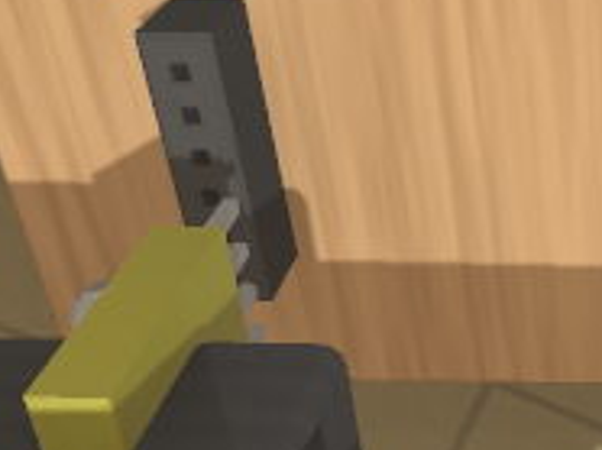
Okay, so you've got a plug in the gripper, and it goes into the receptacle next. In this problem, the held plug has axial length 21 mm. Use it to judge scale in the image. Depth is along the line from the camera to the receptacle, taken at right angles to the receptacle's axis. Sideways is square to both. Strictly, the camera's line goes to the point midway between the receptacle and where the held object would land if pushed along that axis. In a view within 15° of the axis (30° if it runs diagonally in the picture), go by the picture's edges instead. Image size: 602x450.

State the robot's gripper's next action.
Move the plug 6.1 mm to the left. Then guide it straight in.
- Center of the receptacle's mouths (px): (205, 178)
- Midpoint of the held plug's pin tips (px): (254, 310)
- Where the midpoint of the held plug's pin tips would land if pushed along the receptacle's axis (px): (293, 240)
